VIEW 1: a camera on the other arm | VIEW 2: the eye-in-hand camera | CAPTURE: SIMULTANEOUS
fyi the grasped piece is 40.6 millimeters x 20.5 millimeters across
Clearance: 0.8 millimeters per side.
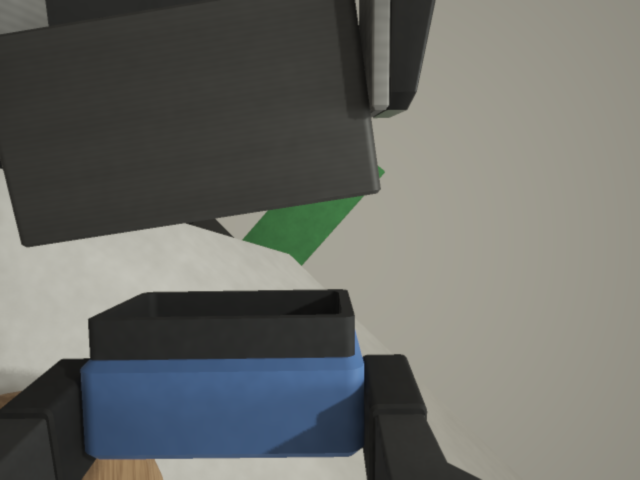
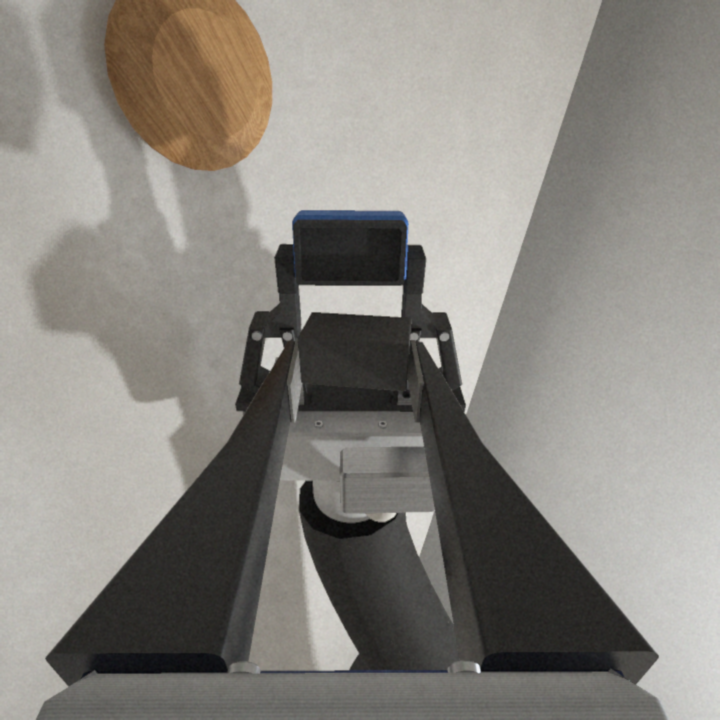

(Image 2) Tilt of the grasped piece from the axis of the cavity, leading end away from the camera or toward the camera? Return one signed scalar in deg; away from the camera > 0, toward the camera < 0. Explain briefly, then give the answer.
If it were straight, the grasped piece would be seen about 24° from end-on
It's seen about 28° from end-on
Its back end leans 28 - 24 = 4° away from the camera, so its leading end points toward the camera
=> -4
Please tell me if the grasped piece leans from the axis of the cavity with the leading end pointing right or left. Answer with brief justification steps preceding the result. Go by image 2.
Leading end at (360, 336)
20 mm back along its center line: (353, 361)
If it were straight, that would be at (360, 358)
The difference has a component of 7.3 px left
At about 2.69 px/mm, that's 7.3 / 2.69 = 2.7 mm
Its back end leans asin(2.7 / 20) = 8° that way, so its leading end points right
=> right
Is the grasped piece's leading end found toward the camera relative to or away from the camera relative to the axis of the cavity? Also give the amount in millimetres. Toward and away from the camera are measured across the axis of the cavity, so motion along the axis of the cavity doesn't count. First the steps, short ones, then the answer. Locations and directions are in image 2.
Image 2: leading end at (360, 336), cavity at (350, 255)
Image 1: leading end at (219, 214), cavity at (234, 302)
Let g be the gap along the axis, d the offset away from image 2's camera, and s the offset to the right in image 2
s ≈ 4.5 mm
In image 2 it looks 32.4 mm out along the axis: 0.23 g + 0.97 d - 0.05 s = 32.4
In image 1 it looks 11.7 mm out along the axis: 0.98 g - 0.2 d - 0.04 s = 11.7
Solving: g = 18.1 mm, d = 29.3 mm
=> away, 29.3 mm
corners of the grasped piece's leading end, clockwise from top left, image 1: (23, 248), (107, 228), (362, 189), (378, 193)
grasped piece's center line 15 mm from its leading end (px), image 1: (198, 97)
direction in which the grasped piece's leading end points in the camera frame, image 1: [0.15, 0.98, 0.13]
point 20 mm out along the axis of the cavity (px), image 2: (349, 268)
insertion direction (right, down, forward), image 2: [-0.01, -0.45, 0.89]
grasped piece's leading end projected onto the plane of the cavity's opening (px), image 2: (360, 320)
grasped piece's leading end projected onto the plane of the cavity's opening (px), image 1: (223, 348)
